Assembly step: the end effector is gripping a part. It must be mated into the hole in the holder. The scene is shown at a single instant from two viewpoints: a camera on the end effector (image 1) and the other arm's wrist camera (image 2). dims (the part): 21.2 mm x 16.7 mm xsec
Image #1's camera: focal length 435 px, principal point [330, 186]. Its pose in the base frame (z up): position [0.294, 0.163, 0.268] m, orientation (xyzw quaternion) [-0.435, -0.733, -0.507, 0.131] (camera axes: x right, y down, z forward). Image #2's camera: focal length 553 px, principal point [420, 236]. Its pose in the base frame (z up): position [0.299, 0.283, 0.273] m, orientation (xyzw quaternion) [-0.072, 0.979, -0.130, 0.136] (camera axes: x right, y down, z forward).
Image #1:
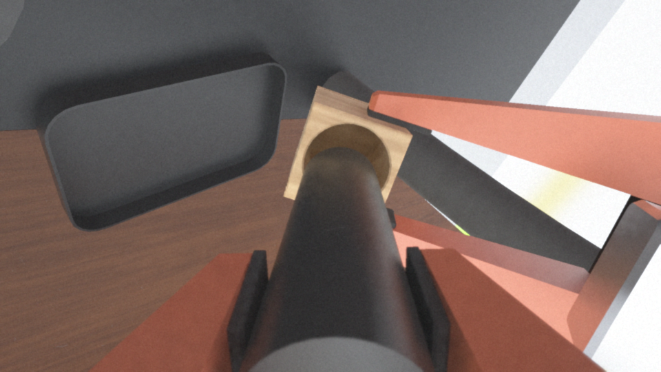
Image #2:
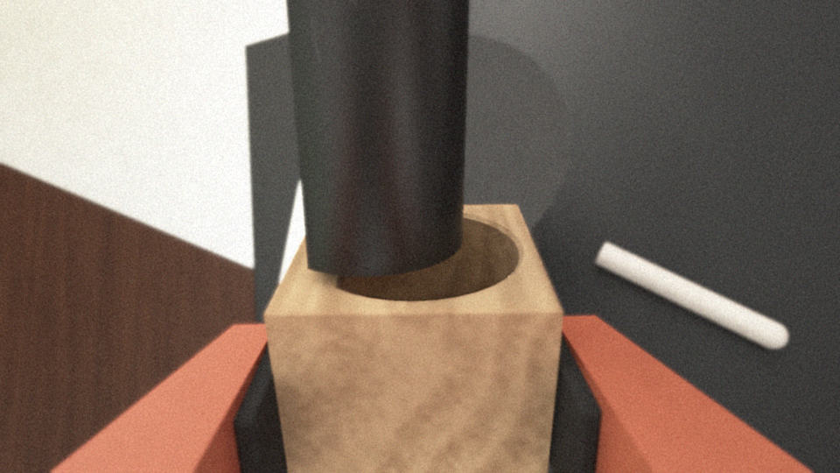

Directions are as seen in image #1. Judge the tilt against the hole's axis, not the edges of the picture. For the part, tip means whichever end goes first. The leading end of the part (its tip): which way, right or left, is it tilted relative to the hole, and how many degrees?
Right, 2°

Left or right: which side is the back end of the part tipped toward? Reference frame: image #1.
Left

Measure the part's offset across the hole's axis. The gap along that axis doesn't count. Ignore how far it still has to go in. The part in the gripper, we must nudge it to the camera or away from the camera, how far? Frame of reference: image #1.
To the camera, 4 mm.

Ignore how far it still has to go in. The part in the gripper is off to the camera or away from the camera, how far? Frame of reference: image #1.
Away from the camera, 4 mm.

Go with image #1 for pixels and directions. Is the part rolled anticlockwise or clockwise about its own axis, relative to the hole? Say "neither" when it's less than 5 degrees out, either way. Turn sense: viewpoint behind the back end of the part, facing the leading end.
neither

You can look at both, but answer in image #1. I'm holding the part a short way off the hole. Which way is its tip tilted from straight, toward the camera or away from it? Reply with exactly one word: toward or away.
away

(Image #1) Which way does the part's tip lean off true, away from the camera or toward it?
Away
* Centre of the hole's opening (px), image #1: [346, 166]
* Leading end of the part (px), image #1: [339, 183]
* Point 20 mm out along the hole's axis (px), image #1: [350, 189]
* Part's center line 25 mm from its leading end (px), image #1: [339, 215]
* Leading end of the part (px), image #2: [372, 237]
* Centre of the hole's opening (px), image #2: [415, 246]
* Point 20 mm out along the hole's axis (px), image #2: [411, 71]
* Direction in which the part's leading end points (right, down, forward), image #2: [0.00, 0.93, 0.37]
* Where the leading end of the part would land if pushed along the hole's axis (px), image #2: [373, 246]
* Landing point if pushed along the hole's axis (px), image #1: [339, 182]

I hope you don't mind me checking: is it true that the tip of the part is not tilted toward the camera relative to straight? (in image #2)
No

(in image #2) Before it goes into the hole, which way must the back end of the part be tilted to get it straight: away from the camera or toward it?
The back end must be tilted 2° toward the camera.

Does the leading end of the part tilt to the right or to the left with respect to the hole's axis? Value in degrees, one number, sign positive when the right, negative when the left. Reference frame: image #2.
-1

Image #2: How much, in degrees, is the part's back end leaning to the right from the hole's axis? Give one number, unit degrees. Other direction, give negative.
1
